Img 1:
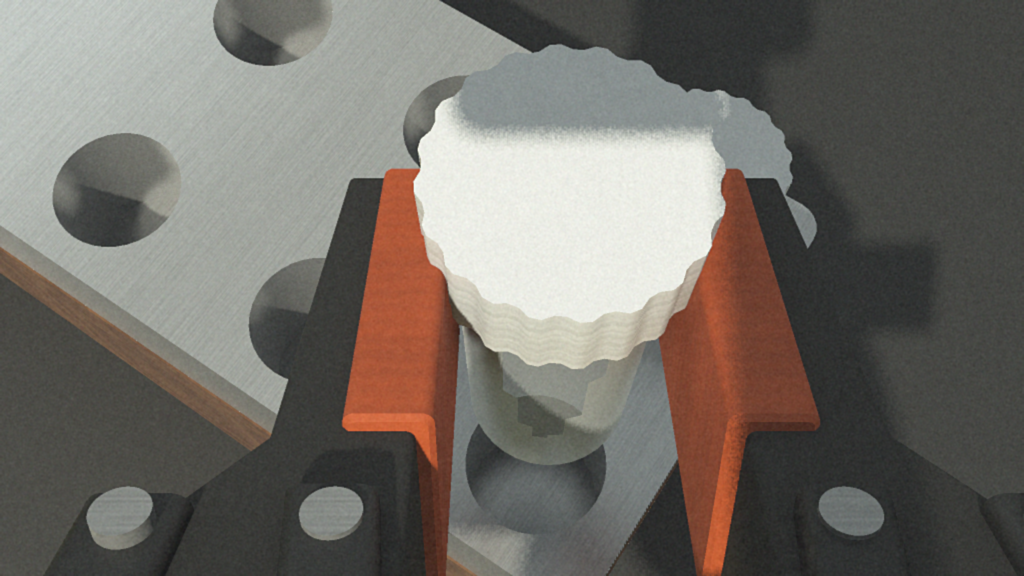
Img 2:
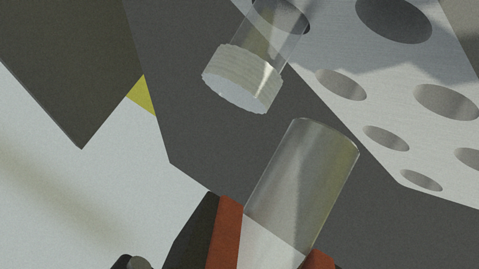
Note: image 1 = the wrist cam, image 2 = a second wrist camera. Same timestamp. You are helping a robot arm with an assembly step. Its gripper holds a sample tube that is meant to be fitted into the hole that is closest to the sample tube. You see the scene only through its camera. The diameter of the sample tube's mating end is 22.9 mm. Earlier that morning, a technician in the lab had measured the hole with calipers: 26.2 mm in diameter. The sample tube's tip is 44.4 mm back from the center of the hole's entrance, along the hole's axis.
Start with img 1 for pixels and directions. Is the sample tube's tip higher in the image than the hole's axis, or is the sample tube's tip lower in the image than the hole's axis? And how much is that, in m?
Higher, 0.0006 m
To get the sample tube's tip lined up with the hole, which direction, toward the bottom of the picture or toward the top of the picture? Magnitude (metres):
Down, 0.0006 m
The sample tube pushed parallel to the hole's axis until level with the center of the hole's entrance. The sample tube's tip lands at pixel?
[540, 459]
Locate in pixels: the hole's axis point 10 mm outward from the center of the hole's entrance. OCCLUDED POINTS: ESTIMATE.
[537, 450]
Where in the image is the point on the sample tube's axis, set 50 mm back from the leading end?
[562, 253]
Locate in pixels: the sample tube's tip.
[547, 390]
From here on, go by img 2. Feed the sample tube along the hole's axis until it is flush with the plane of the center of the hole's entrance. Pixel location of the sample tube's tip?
[389, 18]
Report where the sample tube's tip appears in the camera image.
[326, 135]
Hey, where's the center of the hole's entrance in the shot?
[392, 19]
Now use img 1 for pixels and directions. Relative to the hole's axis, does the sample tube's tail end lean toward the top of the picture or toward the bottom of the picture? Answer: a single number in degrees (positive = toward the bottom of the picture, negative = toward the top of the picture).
0
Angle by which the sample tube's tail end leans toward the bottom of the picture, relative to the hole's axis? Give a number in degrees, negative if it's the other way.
0
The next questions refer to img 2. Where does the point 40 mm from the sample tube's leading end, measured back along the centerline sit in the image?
[264, 252]
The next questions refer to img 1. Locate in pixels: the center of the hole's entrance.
[535, 463]
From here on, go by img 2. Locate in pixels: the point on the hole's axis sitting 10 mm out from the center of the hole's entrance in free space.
[378, 45]
